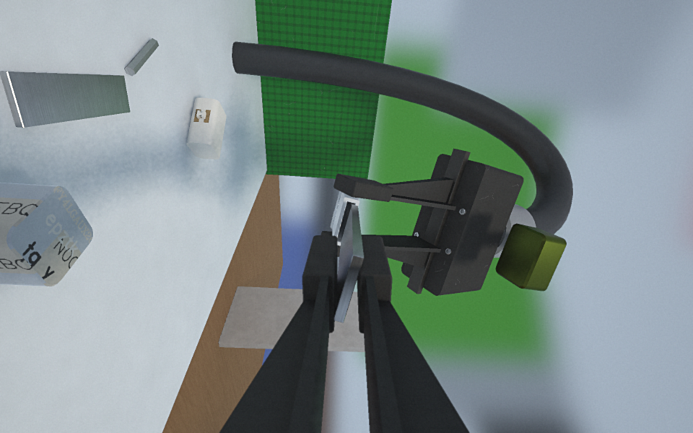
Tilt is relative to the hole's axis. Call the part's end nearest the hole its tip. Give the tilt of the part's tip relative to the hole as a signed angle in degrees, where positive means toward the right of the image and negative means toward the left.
+2.6°
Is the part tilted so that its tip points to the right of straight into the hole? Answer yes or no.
yes
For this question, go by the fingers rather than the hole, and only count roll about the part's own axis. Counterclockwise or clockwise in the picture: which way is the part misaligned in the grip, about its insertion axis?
clockwise
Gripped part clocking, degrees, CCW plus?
-15.1°
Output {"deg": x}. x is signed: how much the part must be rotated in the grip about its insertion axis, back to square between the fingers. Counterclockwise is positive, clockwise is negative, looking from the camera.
{"deg": 15.1}
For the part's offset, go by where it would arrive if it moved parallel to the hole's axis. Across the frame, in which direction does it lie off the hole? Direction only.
right
